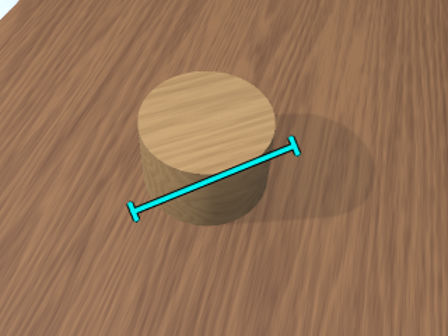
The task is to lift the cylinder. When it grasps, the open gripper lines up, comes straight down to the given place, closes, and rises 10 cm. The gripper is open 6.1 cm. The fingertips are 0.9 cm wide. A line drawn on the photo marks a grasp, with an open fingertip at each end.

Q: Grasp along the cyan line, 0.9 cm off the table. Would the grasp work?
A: Yes
